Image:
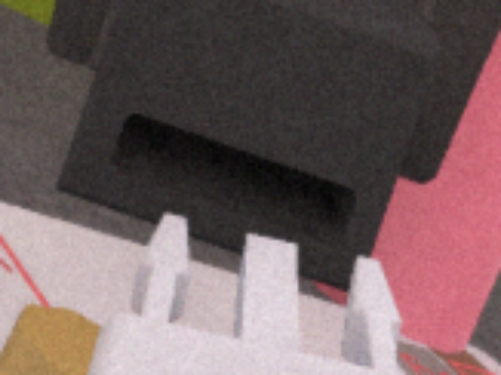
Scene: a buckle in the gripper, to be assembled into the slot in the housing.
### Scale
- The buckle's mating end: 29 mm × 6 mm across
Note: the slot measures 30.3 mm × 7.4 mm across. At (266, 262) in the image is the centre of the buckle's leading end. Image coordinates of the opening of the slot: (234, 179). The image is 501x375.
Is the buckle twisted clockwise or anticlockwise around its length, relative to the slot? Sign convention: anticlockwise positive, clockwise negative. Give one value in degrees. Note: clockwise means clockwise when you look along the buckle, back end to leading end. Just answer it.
7

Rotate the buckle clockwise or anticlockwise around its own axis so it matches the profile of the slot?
Clockwise

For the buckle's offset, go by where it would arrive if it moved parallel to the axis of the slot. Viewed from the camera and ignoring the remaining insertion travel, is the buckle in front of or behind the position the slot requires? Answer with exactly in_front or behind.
behind
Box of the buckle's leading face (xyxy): [152, 212, 380, 312]
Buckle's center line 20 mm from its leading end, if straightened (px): (266, 353)
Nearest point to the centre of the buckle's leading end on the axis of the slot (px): (232, 205)
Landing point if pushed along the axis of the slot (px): (266, 233)
